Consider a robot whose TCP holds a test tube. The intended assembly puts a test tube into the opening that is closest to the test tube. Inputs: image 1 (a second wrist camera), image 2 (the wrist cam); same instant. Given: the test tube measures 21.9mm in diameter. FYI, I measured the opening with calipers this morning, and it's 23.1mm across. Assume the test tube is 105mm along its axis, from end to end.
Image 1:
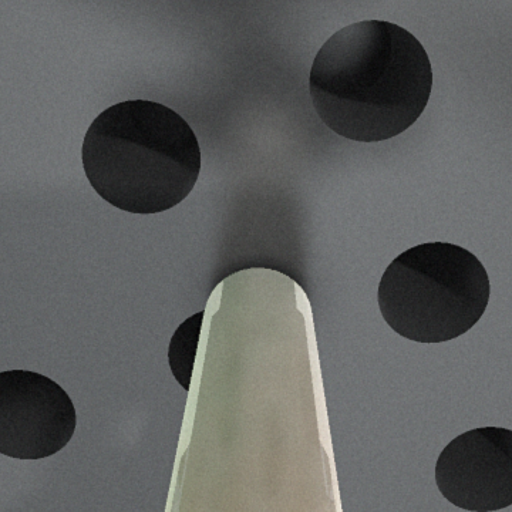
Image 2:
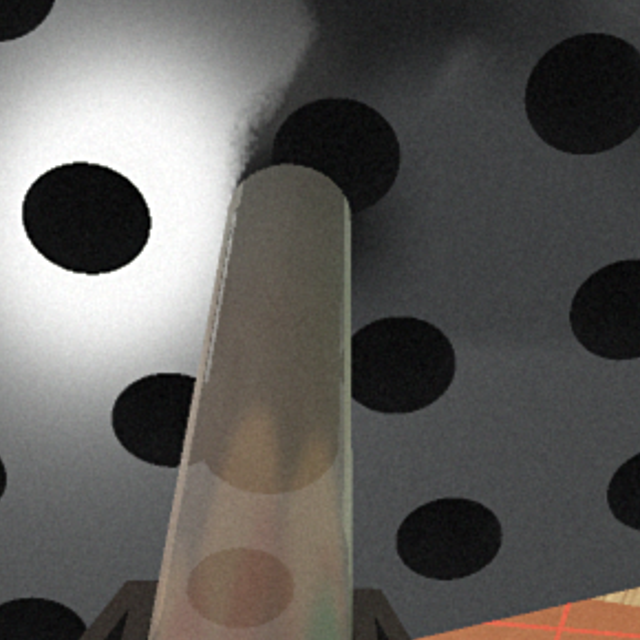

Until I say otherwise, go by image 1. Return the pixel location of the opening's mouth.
(222,356)

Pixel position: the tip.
(258,316)

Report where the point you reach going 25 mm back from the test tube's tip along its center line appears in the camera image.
(256,379)

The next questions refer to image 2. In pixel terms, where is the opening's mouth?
(336,158)

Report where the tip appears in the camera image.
(289,215)

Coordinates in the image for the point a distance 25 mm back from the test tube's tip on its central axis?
(282,295)

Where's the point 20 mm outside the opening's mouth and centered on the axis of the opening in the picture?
(336,207)

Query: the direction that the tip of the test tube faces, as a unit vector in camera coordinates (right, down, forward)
[-0.06, -0.48, 0.87]

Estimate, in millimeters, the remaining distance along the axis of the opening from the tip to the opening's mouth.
2 mm

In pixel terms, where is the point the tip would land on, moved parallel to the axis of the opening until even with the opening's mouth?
(289,209)

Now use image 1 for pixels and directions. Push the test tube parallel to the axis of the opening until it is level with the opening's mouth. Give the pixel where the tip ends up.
(258,311)

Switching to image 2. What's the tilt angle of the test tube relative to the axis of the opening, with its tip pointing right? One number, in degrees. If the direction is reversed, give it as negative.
1

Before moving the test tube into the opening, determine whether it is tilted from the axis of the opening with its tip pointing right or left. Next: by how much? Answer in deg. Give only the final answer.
1° right

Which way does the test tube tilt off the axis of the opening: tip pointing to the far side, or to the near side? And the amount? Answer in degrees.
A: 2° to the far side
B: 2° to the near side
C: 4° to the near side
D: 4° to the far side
C

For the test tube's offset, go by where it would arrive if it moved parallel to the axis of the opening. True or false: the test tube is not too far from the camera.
False

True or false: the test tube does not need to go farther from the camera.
True

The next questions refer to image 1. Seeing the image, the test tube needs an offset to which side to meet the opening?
The left
